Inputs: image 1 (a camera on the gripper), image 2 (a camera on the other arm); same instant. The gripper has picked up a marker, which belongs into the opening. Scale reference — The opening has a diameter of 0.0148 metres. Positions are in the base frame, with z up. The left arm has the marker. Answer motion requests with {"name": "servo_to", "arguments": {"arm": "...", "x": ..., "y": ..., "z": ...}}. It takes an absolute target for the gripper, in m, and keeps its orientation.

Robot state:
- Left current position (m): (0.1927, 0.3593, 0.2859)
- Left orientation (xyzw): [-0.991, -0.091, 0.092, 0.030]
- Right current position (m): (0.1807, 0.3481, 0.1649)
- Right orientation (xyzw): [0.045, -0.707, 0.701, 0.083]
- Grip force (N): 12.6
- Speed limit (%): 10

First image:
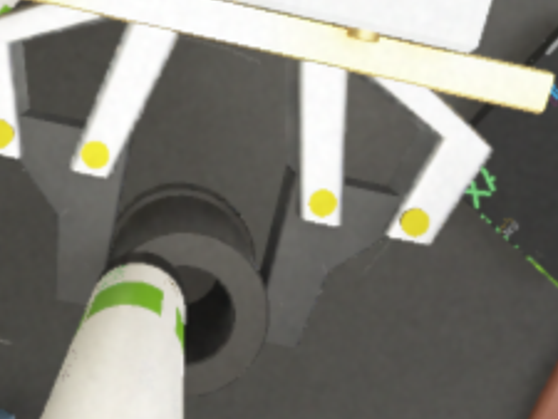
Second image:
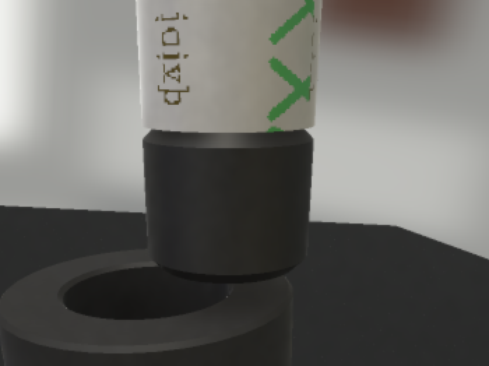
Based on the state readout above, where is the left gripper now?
(0.1927, 0.3593, 0.2859)
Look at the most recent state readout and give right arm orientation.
[0.045, -0.707, 0.701, 0.083]
